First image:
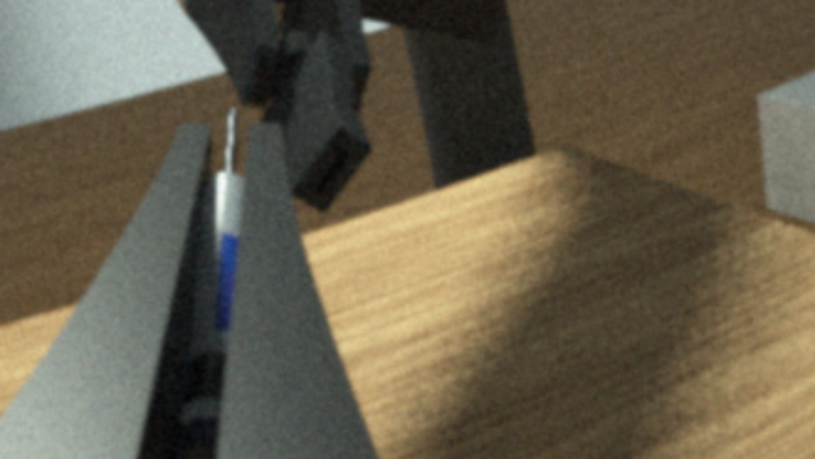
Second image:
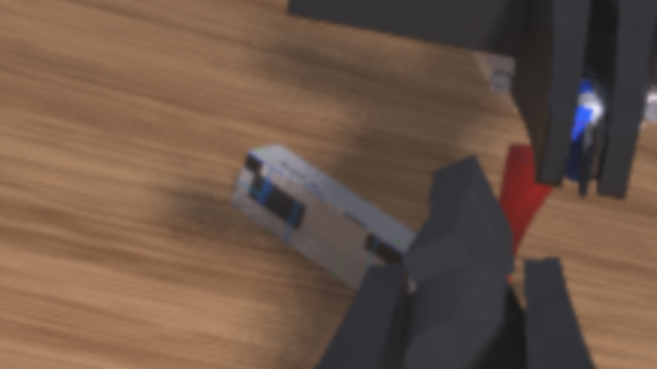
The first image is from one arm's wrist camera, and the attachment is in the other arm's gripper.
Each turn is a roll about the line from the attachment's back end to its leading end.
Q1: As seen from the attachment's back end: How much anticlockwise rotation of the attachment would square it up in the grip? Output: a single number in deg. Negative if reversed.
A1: -22
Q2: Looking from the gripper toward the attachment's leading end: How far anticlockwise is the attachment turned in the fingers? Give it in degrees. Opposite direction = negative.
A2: +22
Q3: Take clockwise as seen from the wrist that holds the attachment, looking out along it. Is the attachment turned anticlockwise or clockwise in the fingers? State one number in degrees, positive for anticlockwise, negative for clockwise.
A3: +22
